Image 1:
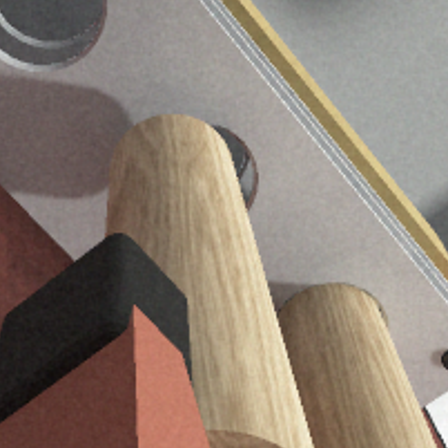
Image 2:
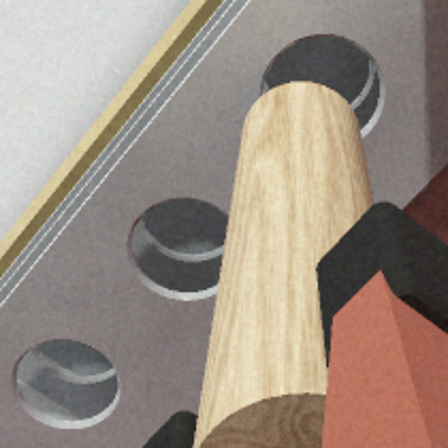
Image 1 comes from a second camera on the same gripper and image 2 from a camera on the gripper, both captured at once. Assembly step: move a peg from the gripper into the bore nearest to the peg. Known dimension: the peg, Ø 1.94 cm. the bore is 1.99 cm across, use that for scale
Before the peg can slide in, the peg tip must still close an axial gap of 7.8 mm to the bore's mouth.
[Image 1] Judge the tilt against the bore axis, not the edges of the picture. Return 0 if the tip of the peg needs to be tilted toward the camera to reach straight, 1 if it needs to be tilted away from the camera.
0
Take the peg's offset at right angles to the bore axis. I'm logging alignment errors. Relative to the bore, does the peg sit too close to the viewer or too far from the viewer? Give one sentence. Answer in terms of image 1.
It sits too close to the viewer.
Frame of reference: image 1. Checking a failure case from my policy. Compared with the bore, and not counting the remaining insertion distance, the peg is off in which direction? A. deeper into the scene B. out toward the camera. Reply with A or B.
B
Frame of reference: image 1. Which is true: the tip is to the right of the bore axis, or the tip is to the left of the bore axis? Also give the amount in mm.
left, 4 mm
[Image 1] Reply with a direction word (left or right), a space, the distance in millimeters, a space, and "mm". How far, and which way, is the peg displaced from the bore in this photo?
left 4 mm
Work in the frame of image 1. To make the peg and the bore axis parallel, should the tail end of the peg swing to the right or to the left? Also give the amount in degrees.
left, 1°
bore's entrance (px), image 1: (194, 181)
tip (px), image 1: (171, 173)
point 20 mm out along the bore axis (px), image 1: (199, 234)
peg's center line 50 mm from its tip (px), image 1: (187, 334)
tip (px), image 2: (301, 138)
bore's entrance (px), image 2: (322, 95)
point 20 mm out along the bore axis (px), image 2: (330, 138)
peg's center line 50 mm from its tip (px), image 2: (303, 295)
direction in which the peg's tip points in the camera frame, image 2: [0.04, -0.38, 0.93]
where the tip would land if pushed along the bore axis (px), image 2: (299, 121)
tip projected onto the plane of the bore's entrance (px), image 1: (170, 155)
